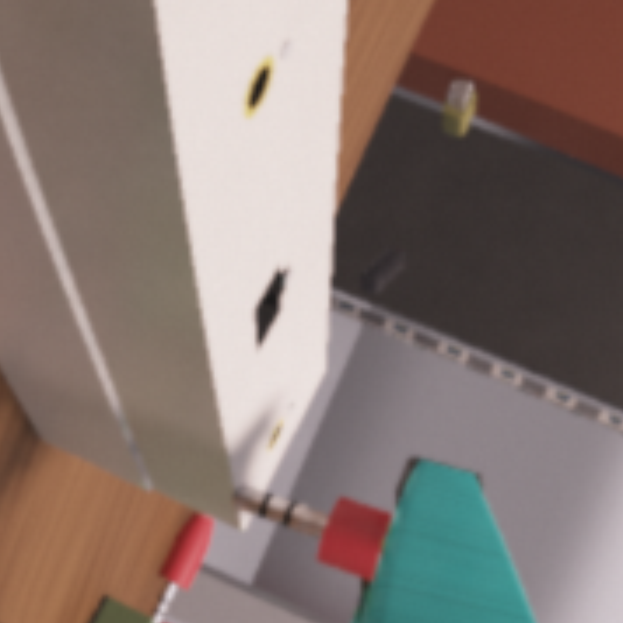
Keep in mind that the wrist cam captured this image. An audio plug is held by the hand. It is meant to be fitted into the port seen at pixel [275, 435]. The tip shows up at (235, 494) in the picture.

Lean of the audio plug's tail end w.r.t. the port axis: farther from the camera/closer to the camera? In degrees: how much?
Can't tell exactly from this view: probably between 16.0 deg closer and 19.0 deg farther. I'd look again from closer, or from another side.
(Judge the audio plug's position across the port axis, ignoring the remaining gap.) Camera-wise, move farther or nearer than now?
Farther
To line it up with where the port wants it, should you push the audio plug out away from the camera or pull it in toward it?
Push out
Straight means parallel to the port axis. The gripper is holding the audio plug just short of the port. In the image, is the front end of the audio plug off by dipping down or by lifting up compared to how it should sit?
down
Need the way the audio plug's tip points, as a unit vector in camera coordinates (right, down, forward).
[-0.94, -0.31, 0.15]
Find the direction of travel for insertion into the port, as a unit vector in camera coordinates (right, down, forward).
[-0.92, -0.39, 0.09]
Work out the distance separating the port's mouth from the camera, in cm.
16.5 cm
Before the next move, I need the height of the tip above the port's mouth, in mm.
1 mm
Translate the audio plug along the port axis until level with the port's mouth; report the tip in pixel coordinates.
(227, 490)
